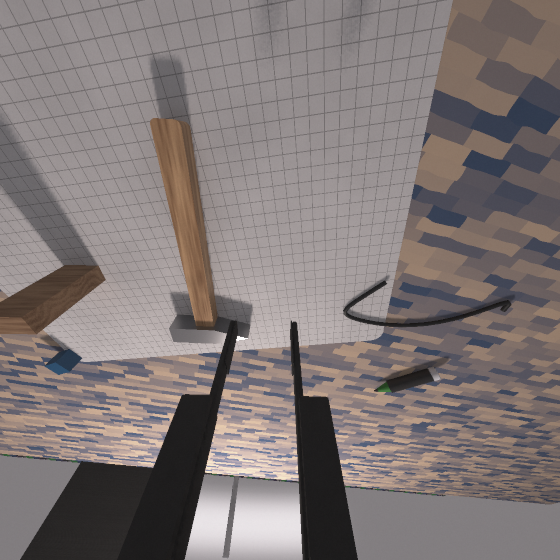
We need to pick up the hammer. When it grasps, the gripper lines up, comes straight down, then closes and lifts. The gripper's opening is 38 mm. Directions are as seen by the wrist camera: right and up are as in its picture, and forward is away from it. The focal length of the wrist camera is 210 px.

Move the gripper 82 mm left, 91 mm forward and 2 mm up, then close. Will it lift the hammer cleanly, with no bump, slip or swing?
Yes.

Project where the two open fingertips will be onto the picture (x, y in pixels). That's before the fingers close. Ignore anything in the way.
(181, 306) and (215, 307)

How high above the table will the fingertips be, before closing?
11 mm
